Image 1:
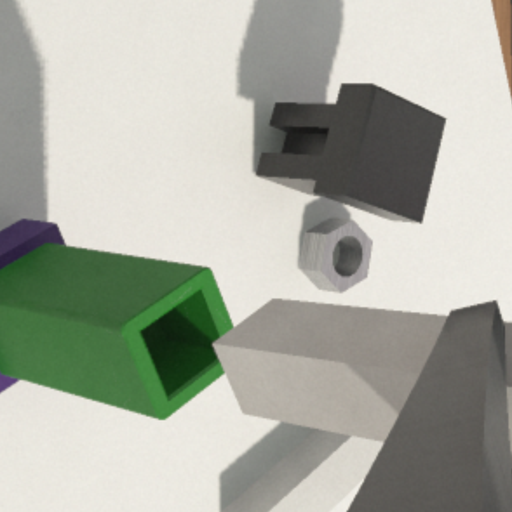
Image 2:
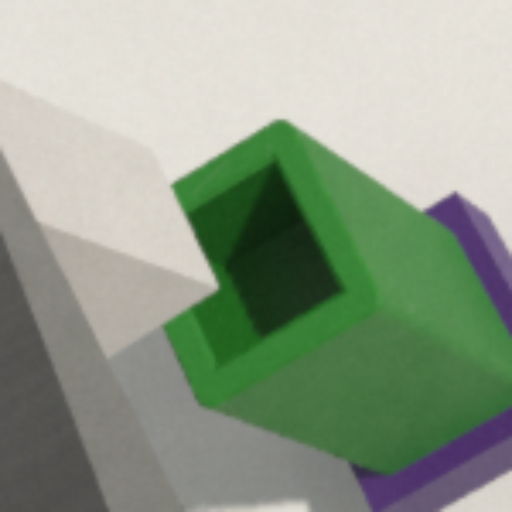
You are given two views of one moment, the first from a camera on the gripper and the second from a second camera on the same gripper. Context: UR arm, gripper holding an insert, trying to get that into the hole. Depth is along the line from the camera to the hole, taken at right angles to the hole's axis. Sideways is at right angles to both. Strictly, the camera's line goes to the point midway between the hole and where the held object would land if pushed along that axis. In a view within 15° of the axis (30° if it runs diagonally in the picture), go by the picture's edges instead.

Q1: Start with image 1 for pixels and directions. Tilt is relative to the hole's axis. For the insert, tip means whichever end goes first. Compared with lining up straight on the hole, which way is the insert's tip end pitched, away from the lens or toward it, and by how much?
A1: Away from the lens, 2°
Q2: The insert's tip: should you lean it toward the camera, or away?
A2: toward
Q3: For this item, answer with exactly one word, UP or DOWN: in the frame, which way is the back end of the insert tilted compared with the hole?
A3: UP
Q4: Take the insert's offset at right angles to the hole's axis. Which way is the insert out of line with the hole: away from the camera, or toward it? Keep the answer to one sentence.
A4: It is out of line toward the camera.
